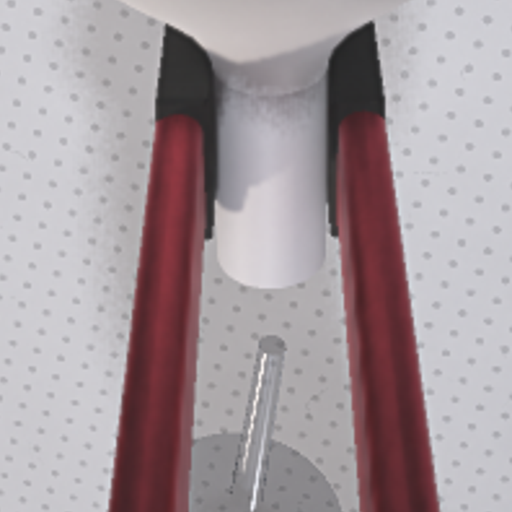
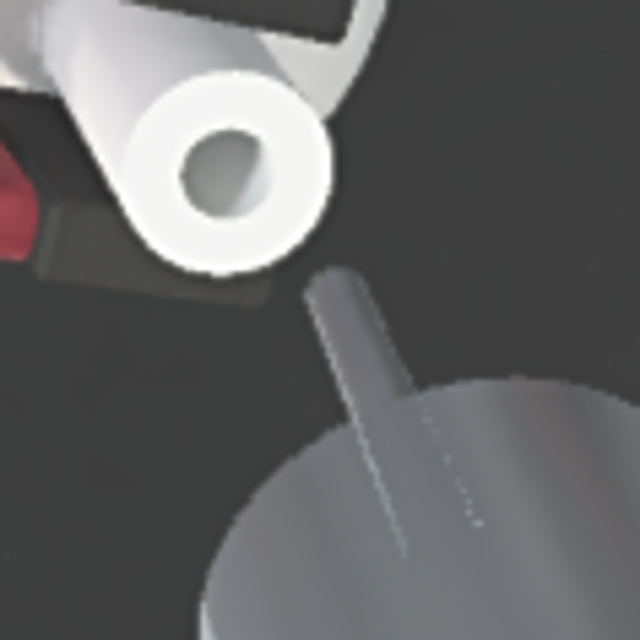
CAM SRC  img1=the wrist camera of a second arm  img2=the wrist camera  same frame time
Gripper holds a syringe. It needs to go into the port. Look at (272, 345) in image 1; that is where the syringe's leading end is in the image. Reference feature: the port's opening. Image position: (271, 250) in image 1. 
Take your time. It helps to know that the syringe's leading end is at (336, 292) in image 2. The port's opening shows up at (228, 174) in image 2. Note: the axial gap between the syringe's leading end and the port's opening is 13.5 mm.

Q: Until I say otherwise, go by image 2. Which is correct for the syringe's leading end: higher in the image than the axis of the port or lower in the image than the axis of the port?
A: lower
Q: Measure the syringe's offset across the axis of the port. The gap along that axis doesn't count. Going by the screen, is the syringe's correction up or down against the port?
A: The correction is up on the screen.
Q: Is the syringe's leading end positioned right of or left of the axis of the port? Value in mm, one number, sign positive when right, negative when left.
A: 1.9
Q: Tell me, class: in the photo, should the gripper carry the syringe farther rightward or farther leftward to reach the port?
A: It should carry it farther leftward.
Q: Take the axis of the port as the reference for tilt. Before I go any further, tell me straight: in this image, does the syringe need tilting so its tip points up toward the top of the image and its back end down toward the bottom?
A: No
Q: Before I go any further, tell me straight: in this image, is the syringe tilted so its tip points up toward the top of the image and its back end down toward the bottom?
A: Yes
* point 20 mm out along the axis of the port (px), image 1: (273, 409)
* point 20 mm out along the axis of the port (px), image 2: (336, 345)
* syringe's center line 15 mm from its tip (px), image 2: (415, 477)
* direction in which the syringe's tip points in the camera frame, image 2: [-0.35, -0.70, 0.62]
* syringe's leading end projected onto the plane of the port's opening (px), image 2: (263, 182)
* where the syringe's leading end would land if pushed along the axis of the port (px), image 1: (271, 237)
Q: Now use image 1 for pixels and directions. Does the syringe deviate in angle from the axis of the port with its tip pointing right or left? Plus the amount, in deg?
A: 9° right
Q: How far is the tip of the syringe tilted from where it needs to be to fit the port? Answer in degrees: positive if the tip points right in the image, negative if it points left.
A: +9°
